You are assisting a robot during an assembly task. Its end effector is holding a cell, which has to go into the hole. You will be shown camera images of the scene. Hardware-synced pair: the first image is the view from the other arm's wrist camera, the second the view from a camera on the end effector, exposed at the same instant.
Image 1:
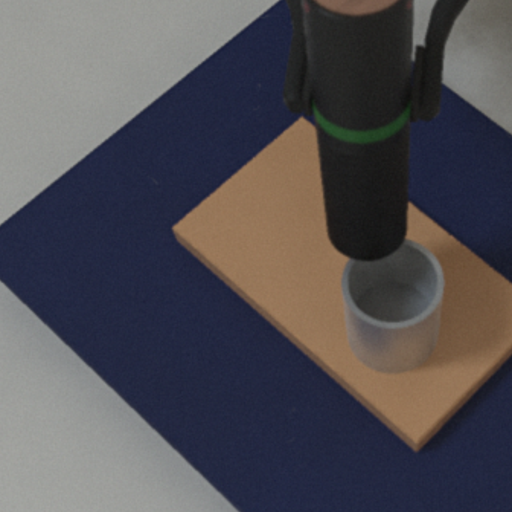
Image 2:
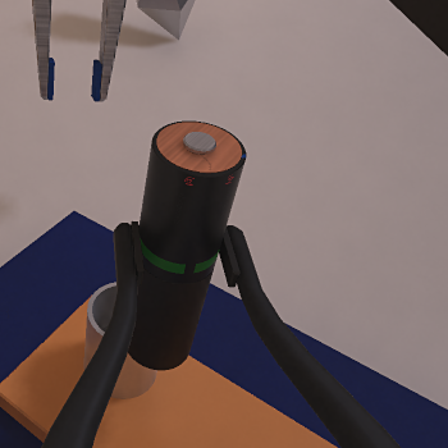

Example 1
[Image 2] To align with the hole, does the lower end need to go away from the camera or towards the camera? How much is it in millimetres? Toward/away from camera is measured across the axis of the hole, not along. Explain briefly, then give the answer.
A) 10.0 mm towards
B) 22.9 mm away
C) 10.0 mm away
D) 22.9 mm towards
Image 2: lower end at (156,340), hole at (127,311)
Image 1: lower end at (367,228), hole at (392,281)
Let g be the gap along the axis, d the offset away from image 2's camera, and s the offset to the right in image 2
s ≈ 9.2 mm
In image 2 it looks -6.2 mm out along the axis: 0.66 g + 0.75 d - 0.03 s = -6.2
In image 1 it looks 11.9 mm out along the axis: 0.49 g - 0.83 d + 0.26 s = 11.9
Solving: g = 2.4 mm, d = -10.0 mm
Answer: C
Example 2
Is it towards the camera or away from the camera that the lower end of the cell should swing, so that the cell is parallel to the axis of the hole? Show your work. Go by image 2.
Lower end at (156,340)
50 mm back along its center line: (186,202)
If it were straight, that would be at (183,192)
The difference has a component of 9.3 px towards the camera
At about 2.79 px/mm, that's 9.3 / 2.79 = 3.3 mm
Its tail end leans asin(3.3 / 50) = 4° that way, so its lower end points away from the camera
Answer: towards
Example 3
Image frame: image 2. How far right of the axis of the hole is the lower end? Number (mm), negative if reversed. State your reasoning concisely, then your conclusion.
Lower end at (156,340), hole at (127,311)
Gap along the axis ≈ 2.5 mm
Pushed straight in, it lands at (155,346)
Its miss has a component of 33.1 px right
Scale that way ≈ 3.62 px/mm
Offset = 33.1 / 3.62 = 9.1 mm
Answer: 9.1
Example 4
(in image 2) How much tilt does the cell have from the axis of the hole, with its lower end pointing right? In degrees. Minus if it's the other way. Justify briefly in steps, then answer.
Lower end at (156,340)
50 mm back along its center line: (186,202)
If it were straight, that would be at (183,192)
The difference has a component of 4.3 px right
At about 4.75 px/mm, that's 4.3 / 4.75 = 0.9 mm
Its tail end leans asin(0.9 / 50) = 1° that way, so its lower end points left
Answer: -1
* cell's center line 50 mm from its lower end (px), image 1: (360,52)
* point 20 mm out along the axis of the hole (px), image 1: (392,233)
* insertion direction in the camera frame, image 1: [0.01, 0.32, 0.95]
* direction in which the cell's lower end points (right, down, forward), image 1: [0.00, 0.39, 0.92]
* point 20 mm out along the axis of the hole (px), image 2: (133,261)
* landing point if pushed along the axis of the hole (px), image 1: (367,234)
